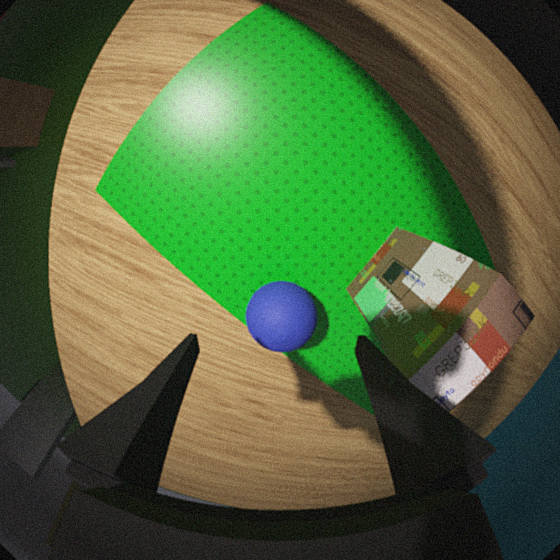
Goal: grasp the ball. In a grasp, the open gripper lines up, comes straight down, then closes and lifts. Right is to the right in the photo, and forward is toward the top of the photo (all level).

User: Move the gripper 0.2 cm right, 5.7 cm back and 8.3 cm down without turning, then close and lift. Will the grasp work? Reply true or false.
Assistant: false
